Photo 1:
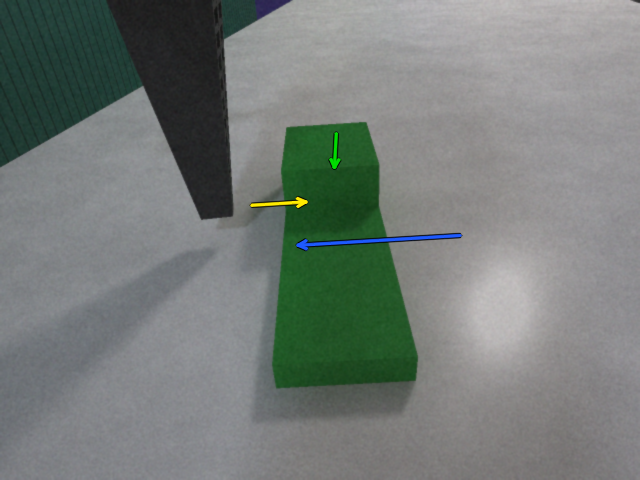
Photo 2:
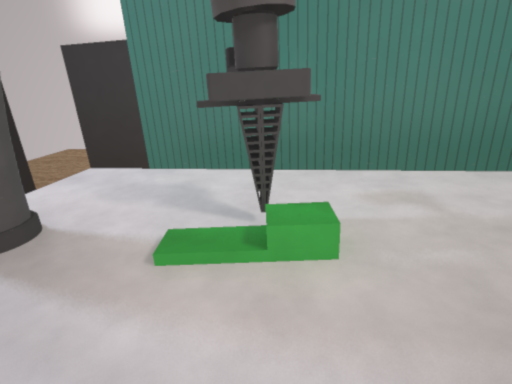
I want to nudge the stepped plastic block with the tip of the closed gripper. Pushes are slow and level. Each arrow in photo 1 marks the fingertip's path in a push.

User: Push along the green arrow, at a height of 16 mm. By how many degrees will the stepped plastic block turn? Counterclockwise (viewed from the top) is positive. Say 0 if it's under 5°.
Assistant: 0
